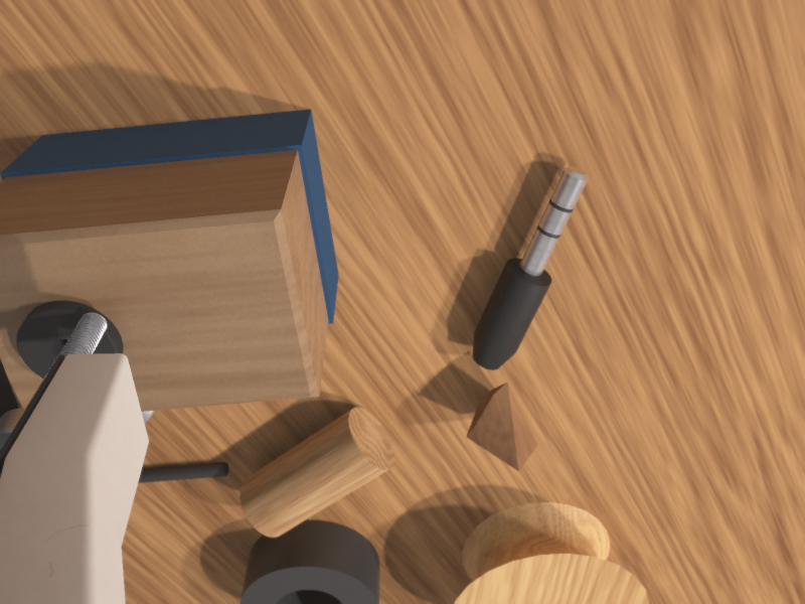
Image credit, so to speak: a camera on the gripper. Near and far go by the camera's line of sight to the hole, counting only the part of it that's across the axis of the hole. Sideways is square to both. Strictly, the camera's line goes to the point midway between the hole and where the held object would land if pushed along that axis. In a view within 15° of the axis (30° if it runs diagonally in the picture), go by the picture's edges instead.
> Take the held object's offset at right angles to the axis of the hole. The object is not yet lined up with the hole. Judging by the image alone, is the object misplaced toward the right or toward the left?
Toward the right
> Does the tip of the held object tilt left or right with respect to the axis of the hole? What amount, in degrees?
0°
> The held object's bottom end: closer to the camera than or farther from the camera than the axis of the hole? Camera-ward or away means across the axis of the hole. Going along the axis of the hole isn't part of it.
Closer
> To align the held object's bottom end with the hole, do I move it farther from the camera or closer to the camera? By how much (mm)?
Farther, 9.6 mm
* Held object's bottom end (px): (94, 322)
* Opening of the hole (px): (67, 351)
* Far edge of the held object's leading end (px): (89, 331)
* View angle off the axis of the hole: 42°
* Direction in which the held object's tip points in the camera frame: [-0.02, -0.55, 0.84]
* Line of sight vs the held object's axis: 40°
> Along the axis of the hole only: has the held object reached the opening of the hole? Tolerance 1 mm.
Yes
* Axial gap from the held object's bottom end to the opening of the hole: 0.2 mm
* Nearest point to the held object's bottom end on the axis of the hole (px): (66, 352)
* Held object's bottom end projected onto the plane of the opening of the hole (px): (94, 322)
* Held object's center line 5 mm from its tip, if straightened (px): (85, 338)
